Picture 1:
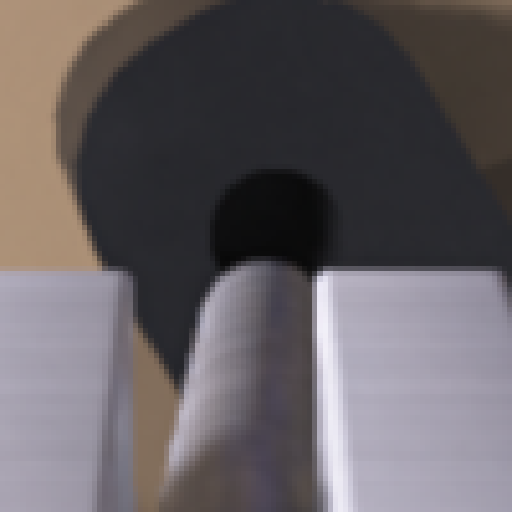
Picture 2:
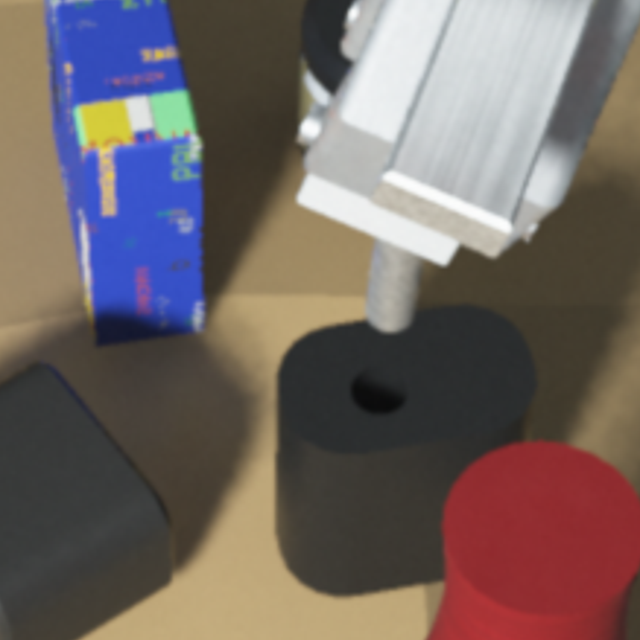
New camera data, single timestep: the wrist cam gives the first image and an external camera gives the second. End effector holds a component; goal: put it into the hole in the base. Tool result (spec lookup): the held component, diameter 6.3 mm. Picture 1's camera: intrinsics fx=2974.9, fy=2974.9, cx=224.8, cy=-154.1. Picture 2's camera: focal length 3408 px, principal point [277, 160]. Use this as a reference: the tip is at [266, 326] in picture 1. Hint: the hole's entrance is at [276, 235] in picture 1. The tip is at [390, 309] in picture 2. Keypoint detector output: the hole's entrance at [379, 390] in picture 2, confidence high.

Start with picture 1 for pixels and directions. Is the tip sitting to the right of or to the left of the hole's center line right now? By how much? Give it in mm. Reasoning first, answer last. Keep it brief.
Tip at [266, 326], hole at [276, 235]
Gap along the axis ≈ 23.2 mm
Pushed straight in, it lands at [223, 265]
Its miss has a component of 52.9 px to the left
Scale that way ≈ 17.83 px/mm
Offset = 52.9 / 17.83 = 3.0 mm
So: Left, 3.0 mm

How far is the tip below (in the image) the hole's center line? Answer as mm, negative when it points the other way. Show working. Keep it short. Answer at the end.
Tip at [266, 326], hole at [276, 235]
Gap along the axis ≈ 23.2 mm
Pushed straight in, it lands at [223, 265]
Its miss has a component of 29.2 px toward the bottom of the picture
Scale that way ≈ 17.95 px/mm
Offset = 29.2 / 17.95 = 1.6 mm
So: 1.6

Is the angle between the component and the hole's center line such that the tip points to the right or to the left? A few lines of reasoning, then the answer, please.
Tip at [266, 326]
30 mm back along its center line: [243, 506]
If it were straight, that would be at [347, 442]
The difference has a component of 102.8 px to the left
At about 26.21 px/mm, that's 102.8 / 26.21 = 3.9 mm
Its tail end leans asin(3.9 / 30) = 7° that way, so its tip points to the right
So: Right
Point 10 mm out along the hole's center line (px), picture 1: [296, 257]
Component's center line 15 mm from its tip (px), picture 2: [398, 253]
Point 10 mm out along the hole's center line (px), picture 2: [381, 347]
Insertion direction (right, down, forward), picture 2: [-0.01, 0.61, 0.79]
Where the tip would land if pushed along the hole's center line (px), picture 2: [383, 412]
